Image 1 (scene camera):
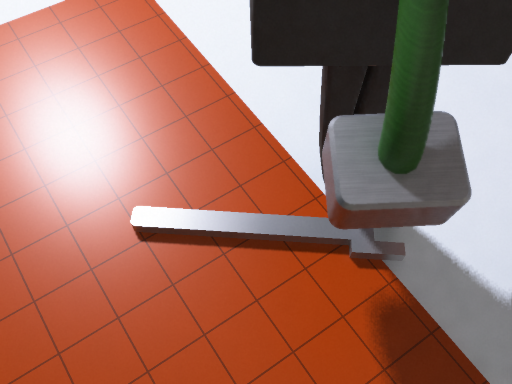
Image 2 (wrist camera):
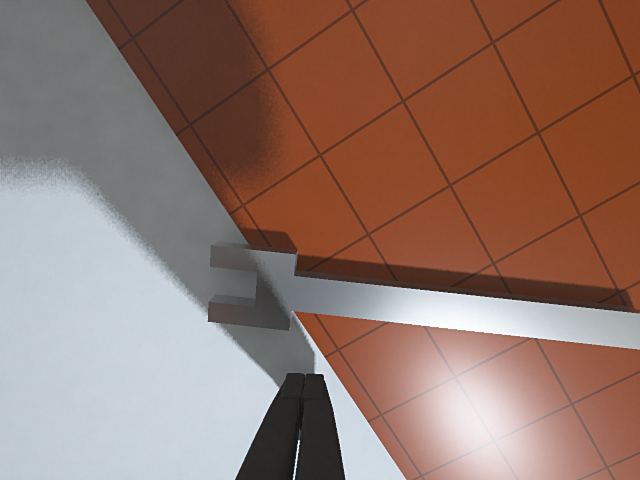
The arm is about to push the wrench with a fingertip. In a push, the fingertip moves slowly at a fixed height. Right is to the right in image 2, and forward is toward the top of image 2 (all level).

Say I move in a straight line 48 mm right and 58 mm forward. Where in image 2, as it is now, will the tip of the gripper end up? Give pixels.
(431, 258)

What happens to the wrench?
It slides, and turns clockwise by about 15° (seen from above).

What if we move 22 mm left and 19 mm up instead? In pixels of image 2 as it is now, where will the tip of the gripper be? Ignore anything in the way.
(239, 426)

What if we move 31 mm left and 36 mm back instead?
(234, 466)

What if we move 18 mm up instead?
(300, 426)
